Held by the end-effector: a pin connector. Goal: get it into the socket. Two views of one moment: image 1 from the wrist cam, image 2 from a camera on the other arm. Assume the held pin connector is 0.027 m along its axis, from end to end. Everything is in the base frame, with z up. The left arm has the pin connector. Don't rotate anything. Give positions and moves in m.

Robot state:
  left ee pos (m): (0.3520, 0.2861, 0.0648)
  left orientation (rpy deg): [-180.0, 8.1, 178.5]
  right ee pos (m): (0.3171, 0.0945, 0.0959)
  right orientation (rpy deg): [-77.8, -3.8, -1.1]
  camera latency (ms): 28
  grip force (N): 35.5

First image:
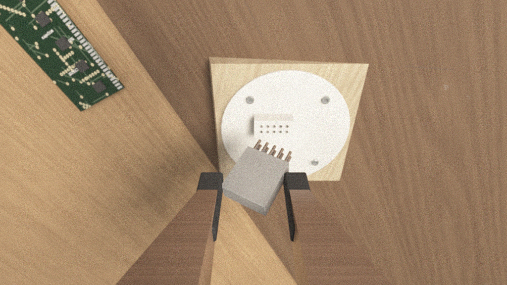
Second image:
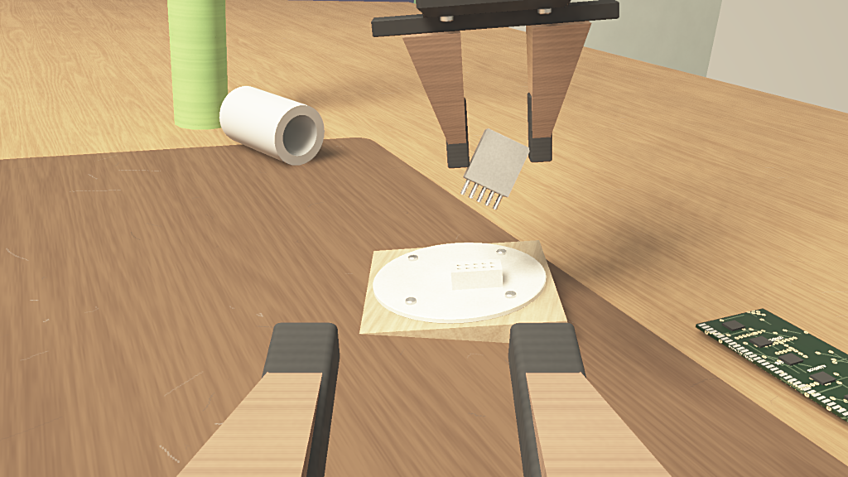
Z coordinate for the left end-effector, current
0.0648
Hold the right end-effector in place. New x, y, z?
(0.3171, 0.0945, 0.0959)
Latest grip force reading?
35.5 N
